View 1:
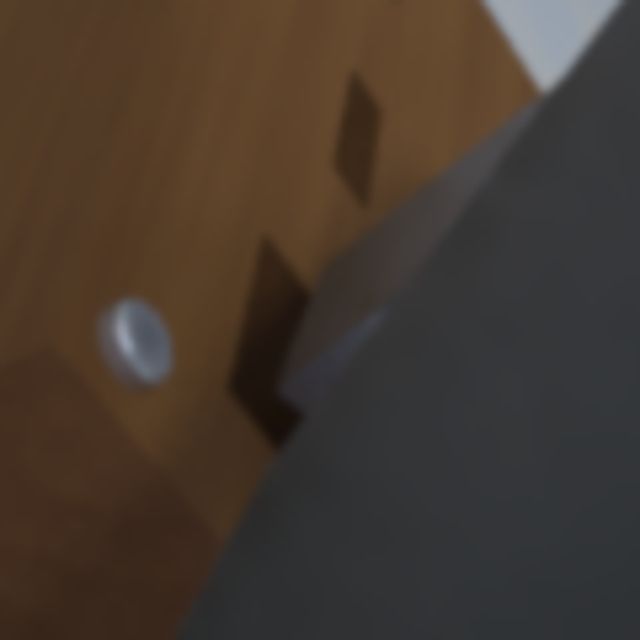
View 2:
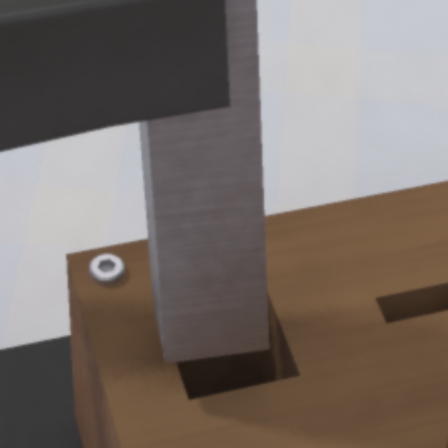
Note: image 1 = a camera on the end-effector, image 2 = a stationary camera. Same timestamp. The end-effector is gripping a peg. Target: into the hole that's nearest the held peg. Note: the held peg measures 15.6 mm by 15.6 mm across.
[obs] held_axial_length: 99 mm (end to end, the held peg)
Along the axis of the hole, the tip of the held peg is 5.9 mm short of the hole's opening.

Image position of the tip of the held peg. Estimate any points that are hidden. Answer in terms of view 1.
(381,393)
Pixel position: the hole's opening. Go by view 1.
(312,391)
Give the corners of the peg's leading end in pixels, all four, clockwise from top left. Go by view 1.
(324,264), (473,397), (441,530), (275,389)
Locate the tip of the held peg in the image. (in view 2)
(210,325)
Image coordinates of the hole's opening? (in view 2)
(228,342)
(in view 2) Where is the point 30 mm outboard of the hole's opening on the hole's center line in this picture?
(236,214)
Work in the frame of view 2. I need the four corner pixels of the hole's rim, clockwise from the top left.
(159,311), (266,288), (300,375), (188,400)
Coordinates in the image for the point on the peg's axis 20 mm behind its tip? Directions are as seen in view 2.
(203,215)
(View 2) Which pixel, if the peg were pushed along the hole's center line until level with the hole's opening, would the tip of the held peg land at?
(208,348)
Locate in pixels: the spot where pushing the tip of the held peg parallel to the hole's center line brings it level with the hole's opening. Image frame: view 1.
(308,423)
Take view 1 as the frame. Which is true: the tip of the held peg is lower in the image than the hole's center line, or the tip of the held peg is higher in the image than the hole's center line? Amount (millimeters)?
Lower, 2.1 mm
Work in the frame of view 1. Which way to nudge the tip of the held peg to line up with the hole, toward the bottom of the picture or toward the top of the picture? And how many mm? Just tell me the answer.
Up, 2.1 mm
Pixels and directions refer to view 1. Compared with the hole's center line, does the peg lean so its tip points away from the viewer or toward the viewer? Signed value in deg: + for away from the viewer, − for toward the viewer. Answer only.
9
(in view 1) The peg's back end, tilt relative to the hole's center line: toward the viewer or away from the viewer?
Toward
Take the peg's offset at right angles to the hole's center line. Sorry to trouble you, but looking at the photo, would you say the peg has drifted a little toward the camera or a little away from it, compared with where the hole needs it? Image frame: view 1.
toward
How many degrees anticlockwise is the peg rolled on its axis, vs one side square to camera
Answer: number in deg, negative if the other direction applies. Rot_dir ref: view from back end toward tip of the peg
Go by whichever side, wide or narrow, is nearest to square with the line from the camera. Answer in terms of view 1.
21
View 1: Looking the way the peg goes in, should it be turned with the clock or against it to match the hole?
Against it
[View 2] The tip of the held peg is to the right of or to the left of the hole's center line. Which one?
Left
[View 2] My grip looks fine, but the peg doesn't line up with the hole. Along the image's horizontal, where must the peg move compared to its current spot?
To the right of it.
